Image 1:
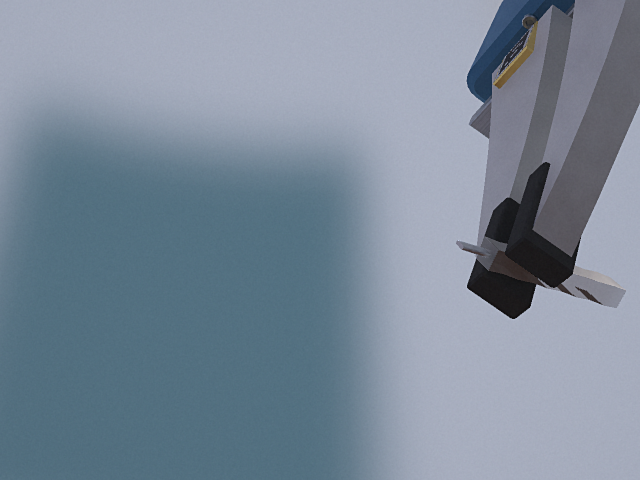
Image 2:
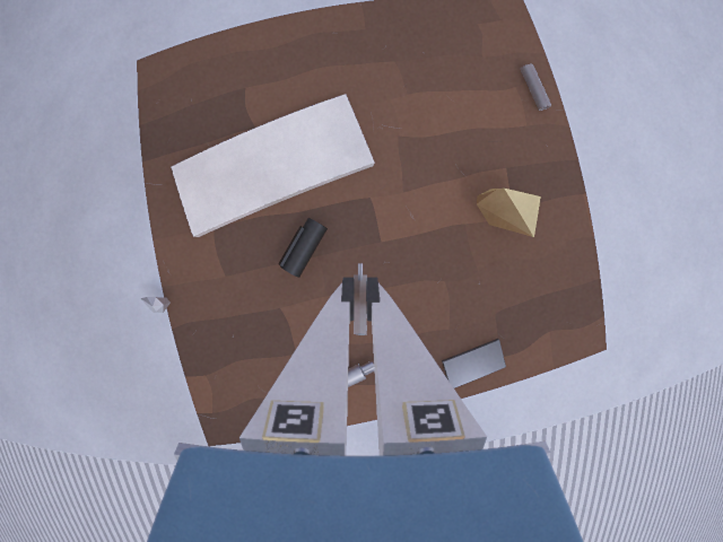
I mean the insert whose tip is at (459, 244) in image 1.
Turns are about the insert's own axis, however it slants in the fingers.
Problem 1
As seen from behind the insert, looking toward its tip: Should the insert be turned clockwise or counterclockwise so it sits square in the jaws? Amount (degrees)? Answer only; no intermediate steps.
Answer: counterclockwise, 32 degrees
